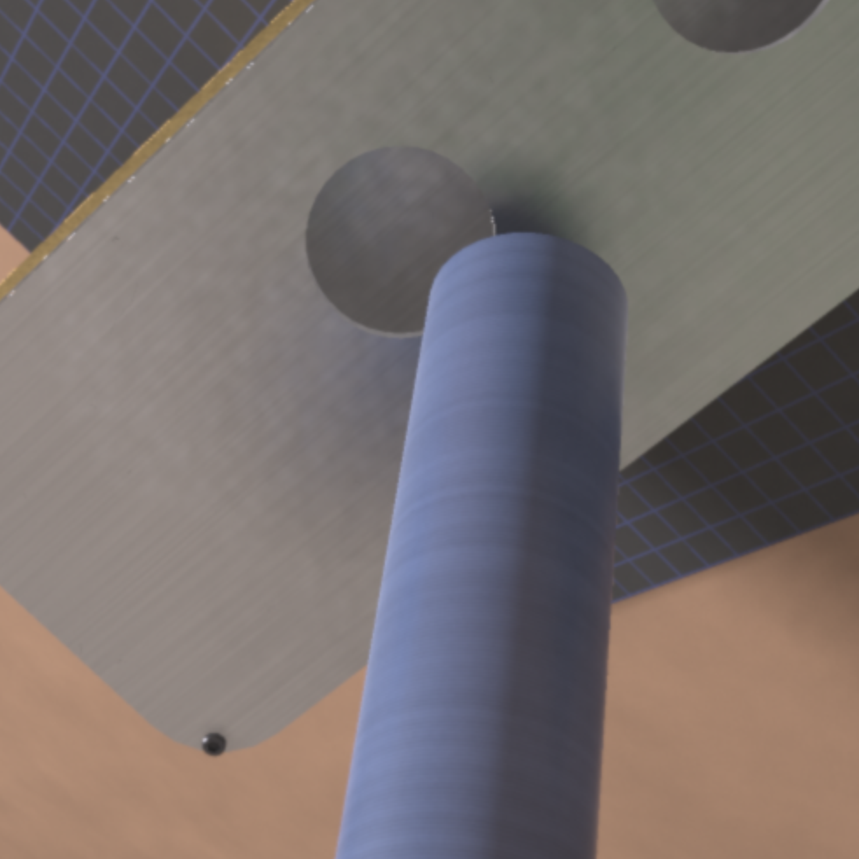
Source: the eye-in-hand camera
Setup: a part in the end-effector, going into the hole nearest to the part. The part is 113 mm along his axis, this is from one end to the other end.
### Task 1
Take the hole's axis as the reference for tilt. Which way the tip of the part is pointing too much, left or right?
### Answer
It points too much to the right.
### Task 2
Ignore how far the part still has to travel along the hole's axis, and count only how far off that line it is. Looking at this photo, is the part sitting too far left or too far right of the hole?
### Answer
It's sitting too far right.
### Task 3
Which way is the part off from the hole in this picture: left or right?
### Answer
right
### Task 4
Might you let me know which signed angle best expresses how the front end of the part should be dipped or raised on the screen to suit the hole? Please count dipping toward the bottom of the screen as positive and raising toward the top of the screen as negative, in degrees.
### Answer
+30°
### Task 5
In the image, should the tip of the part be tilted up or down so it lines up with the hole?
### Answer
down
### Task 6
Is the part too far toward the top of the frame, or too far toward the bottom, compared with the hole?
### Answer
Too far toward the bottom
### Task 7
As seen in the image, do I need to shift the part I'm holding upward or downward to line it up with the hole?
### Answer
upward
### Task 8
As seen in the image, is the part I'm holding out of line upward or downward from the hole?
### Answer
downward
